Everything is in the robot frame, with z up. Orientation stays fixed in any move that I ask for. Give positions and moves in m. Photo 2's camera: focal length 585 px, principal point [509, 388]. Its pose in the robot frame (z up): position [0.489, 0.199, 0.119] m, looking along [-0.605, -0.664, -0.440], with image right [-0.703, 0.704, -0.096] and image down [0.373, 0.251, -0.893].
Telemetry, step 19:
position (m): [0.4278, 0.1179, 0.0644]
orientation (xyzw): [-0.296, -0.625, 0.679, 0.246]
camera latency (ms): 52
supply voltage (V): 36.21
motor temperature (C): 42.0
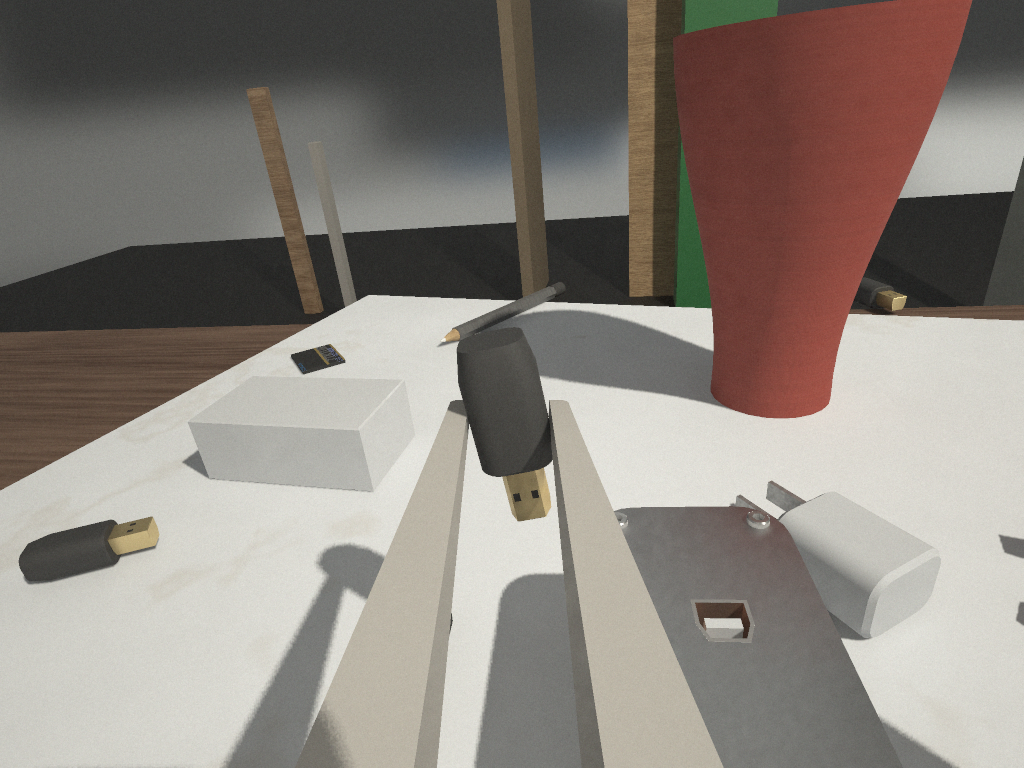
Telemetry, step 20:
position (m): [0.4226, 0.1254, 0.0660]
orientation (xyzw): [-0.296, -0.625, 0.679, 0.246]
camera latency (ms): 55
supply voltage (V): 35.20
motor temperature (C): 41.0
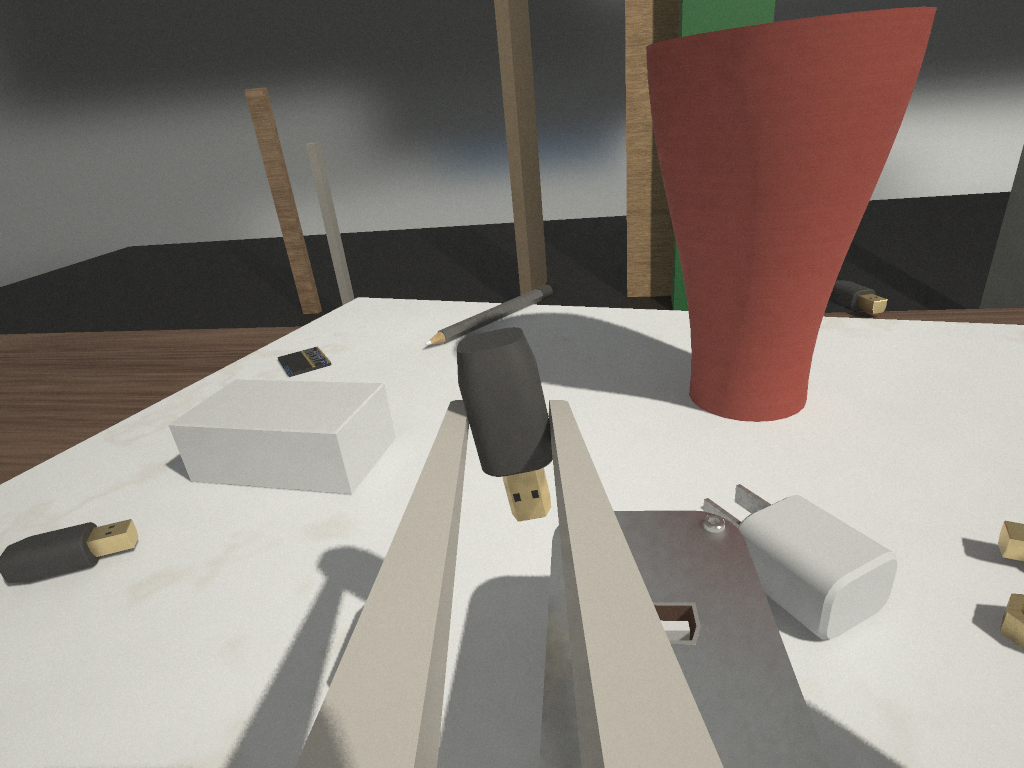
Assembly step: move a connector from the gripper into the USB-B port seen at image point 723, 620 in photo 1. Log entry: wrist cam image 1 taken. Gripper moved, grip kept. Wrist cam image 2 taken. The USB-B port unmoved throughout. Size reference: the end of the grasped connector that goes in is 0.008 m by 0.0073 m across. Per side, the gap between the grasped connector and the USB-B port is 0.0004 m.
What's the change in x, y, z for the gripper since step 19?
[-0.0052, 0.0075, 0.0016]
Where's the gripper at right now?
[0.4226, 0.1254, 0.0660]
